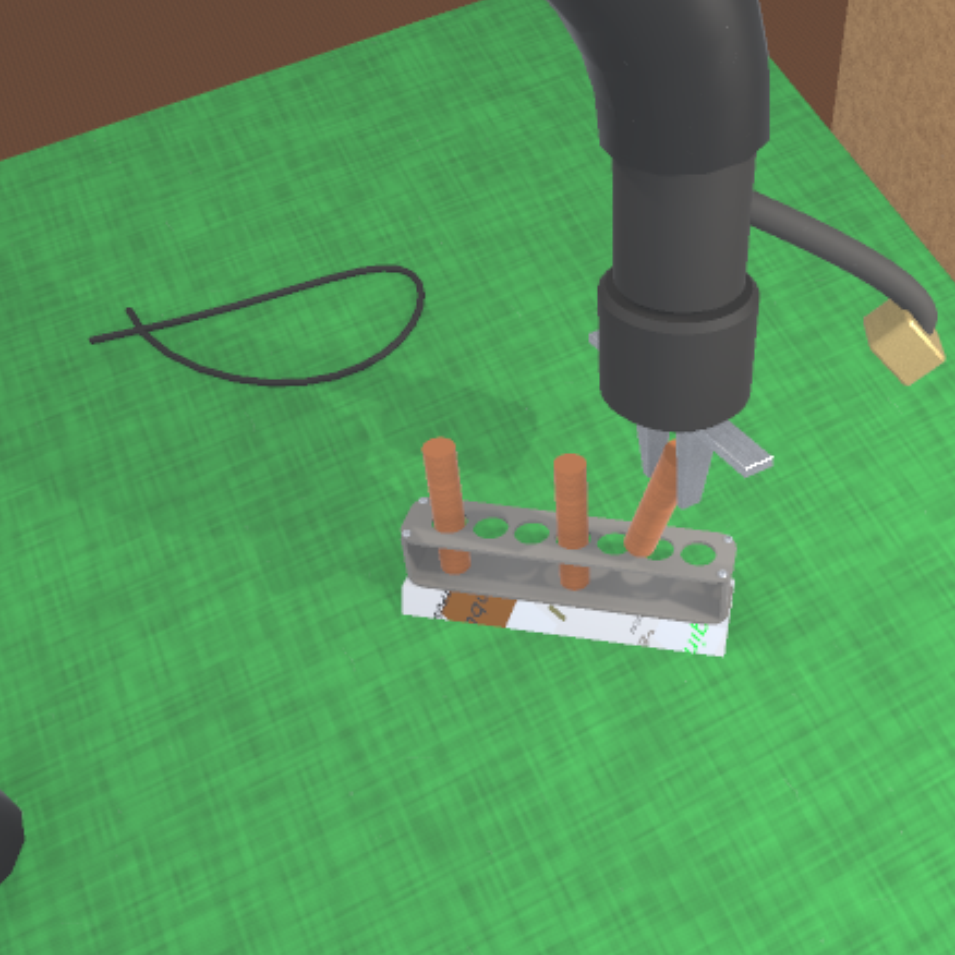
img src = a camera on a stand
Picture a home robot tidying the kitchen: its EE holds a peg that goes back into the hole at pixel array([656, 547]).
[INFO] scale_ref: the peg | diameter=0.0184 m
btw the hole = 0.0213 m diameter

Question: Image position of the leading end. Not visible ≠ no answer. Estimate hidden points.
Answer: (639,543)

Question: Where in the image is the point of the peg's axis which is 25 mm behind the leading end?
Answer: (649,521)

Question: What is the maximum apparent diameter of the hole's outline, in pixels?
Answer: 36

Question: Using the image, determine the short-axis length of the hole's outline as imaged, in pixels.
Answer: 25

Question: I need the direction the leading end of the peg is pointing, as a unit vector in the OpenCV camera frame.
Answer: [-0.28, 0.49, 0.82]

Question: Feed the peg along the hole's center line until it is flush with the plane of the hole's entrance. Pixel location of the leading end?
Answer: (639,556)

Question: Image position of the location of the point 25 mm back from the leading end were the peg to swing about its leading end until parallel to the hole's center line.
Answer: (639,511)

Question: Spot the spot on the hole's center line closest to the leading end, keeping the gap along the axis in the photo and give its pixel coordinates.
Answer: (656,534)

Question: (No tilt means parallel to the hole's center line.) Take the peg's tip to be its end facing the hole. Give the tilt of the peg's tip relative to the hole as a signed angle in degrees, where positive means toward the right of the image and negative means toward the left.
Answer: -13°

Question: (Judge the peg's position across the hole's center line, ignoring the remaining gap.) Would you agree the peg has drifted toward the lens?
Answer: Yes

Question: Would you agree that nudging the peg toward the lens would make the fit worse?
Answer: Yes

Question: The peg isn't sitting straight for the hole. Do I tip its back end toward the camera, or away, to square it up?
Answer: Away

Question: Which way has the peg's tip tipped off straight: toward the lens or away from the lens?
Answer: Away from the lens, by 16°.
